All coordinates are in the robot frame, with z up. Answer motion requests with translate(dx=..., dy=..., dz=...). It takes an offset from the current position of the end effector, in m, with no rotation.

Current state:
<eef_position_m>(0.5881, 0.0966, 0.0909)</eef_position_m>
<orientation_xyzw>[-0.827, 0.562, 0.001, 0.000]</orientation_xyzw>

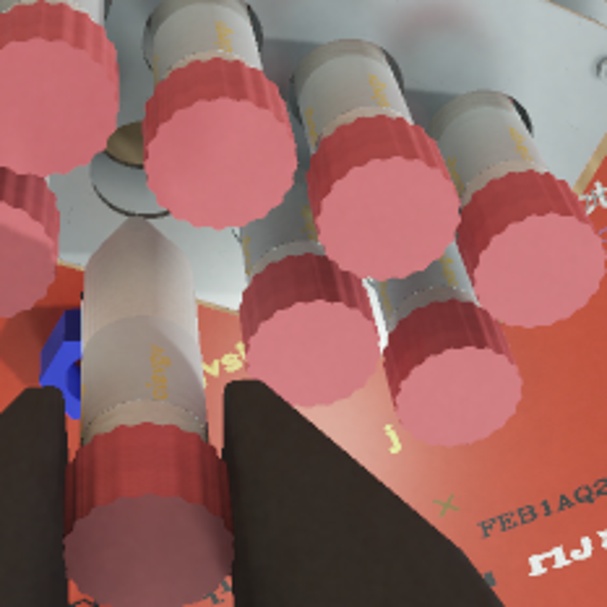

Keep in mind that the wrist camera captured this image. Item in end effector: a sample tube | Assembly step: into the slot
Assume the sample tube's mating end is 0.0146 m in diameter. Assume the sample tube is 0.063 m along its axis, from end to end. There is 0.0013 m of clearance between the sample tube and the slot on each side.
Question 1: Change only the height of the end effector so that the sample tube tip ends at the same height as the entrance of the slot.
translate(dx=0.0000, dy=0.0000, dz=-0.0144)
